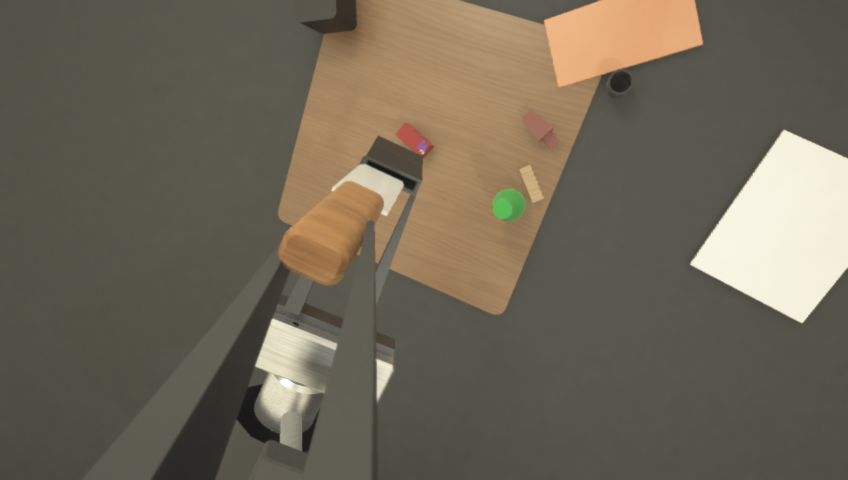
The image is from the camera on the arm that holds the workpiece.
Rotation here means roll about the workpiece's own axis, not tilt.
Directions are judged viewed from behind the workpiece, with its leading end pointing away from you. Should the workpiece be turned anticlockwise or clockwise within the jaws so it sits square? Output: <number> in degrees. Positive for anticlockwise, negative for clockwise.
25
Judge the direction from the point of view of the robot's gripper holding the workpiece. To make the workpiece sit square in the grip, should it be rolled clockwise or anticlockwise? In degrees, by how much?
25° anticlockwise
